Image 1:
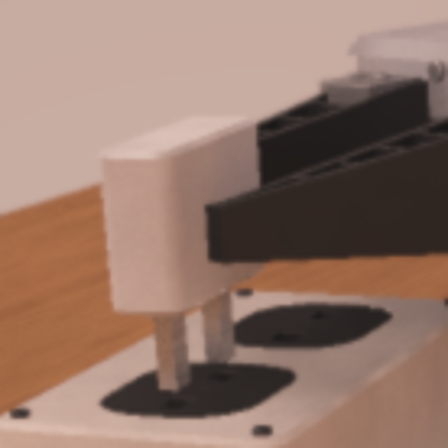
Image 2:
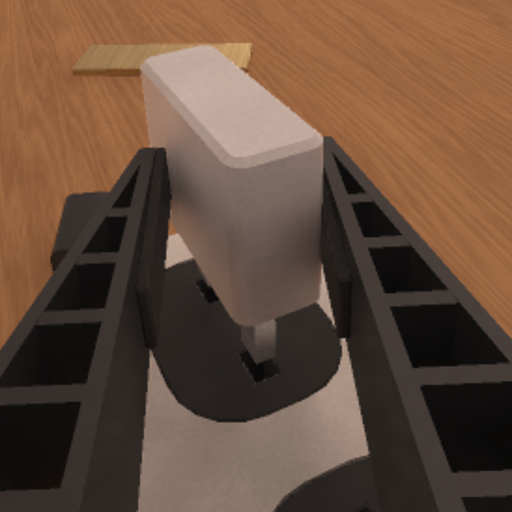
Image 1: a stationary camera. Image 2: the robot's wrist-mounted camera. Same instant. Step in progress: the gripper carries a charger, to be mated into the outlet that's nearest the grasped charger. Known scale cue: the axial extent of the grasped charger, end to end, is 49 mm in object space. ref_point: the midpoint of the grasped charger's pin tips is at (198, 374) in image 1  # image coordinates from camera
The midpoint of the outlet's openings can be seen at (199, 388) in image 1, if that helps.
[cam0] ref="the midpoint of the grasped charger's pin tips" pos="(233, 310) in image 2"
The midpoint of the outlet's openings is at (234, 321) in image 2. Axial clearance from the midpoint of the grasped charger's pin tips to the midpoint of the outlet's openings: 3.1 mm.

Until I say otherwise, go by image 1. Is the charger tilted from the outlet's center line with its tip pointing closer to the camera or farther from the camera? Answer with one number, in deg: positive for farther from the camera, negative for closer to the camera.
0
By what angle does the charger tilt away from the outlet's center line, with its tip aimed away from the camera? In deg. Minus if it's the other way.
0
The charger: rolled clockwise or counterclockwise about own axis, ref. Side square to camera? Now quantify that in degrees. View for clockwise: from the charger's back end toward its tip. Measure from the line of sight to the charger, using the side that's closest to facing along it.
27 degrees clockwise
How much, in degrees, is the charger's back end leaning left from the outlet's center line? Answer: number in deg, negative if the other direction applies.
1
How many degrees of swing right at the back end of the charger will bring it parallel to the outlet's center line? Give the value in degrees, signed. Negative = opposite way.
1
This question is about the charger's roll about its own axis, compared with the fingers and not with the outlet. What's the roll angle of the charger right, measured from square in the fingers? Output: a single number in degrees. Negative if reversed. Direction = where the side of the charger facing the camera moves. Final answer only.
23
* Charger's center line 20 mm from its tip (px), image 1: (190, 278)
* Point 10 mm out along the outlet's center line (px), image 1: (196, 341)
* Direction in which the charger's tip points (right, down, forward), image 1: [0.06, 0.91, 0.40]
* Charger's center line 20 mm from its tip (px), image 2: (228, 230)
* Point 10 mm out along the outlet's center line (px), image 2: (231, 284)
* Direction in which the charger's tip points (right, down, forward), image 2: [0.07, 0.89, 0.45]
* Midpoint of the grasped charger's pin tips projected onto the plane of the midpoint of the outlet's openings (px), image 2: (234, 321)
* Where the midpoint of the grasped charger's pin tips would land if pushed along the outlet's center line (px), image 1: (199, 389)
